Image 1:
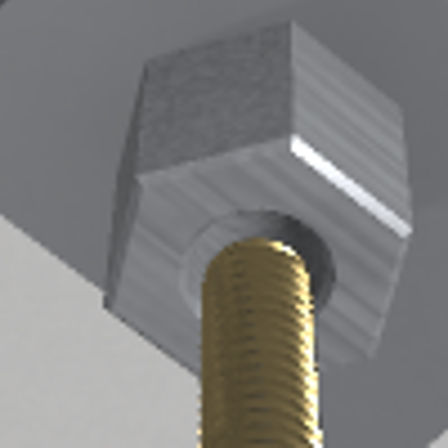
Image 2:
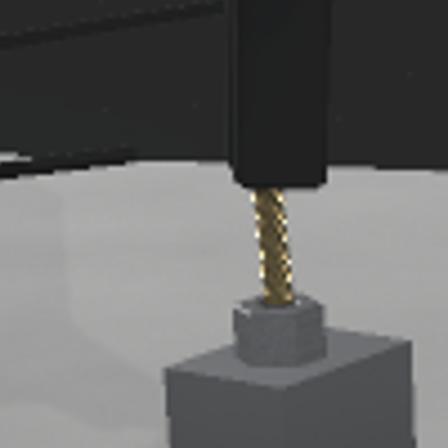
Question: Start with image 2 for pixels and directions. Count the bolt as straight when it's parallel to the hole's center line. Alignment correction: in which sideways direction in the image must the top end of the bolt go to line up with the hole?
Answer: Right
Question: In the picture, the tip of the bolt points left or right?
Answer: right
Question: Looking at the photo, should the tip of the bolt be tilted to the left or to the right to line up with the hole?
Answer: To the left.
